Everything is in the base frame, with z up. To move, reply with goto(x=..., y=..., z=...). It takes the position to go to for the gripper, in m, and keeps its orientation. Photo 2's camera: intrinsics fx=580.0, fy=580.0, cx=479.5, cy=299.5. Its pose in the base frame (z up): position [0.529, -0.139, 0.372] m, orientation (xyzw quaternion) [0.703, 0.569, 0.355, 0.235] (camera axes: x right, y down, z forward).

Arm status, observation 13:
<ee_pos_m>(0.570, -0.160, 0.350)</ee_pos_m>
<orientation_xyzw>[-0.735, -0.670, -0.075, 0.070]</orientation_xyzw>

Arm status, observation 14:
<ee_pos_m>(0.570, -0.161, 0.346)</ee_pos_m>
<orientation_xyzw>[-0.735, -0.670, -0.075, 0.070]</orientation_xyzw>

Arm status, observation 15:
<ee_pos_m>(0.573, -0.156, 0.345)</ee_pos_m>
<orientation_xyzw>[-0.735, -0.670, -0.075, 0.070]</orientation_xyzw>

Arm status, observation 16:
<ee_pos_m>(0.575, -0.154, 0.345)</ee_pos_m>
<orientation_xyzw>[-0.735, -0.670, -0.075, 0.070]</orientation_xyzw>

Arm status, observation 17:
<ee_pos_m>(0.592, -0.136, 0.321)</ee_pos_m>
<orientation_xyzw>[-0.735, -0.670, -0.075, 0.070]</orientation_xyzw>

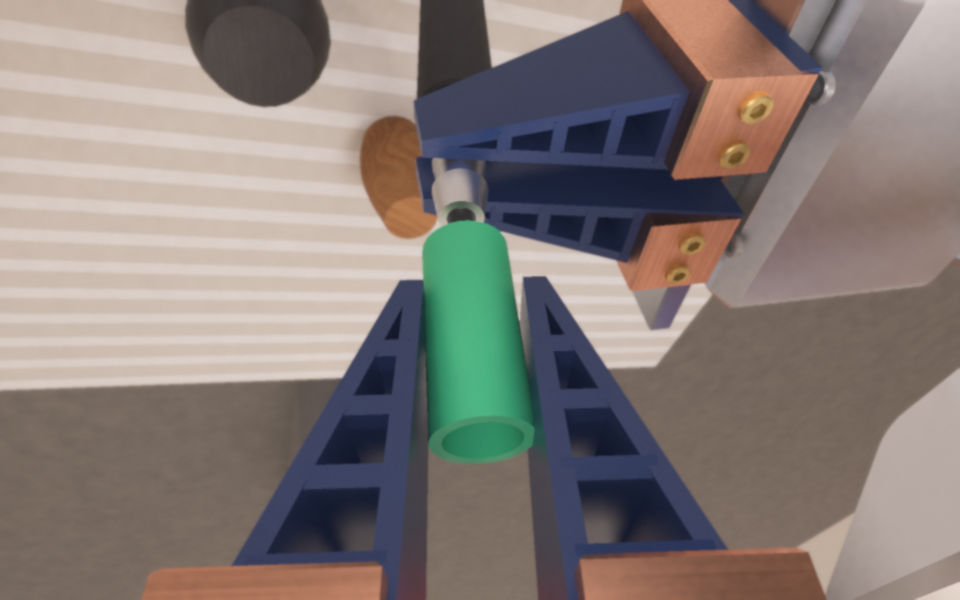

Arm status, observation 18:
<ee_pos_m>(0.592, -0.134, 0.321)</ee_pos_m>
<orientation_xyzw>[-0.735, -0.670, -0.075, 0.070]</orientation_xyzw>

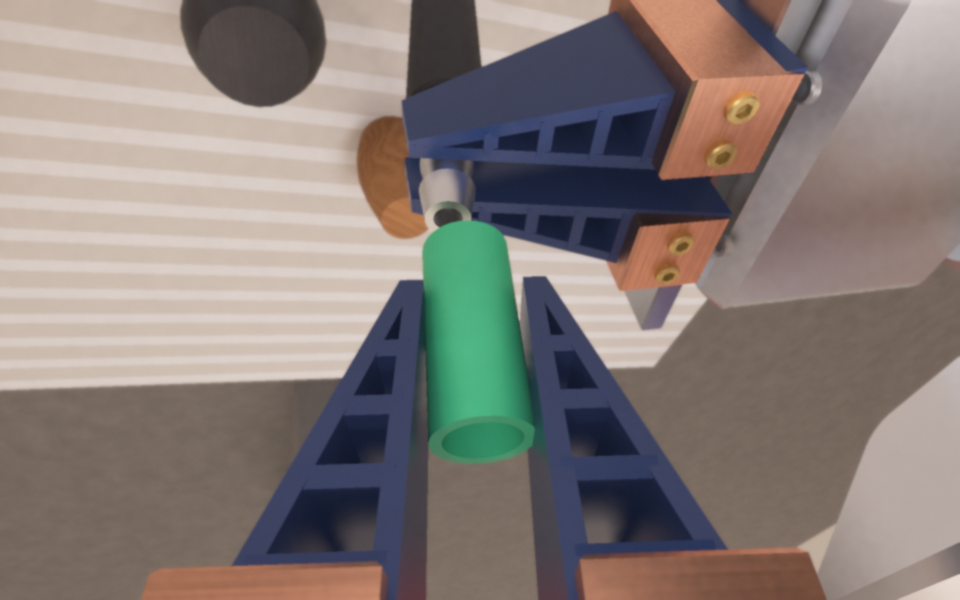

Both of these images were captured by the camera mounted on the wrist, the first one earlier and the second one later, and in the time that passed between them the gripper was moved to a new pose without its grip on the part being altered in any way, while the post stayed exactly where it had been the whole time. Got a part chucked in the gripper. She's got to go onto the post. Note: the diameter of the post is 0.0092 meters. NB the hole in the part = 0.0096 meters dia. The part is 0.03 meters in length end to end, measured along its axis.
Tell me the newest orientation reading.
[-0.735, -0.670, -0.075, 0.070]
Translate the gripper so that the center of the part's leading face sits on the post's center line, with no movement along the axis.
goto(x=0.592, y=-0.136, z=0.321)
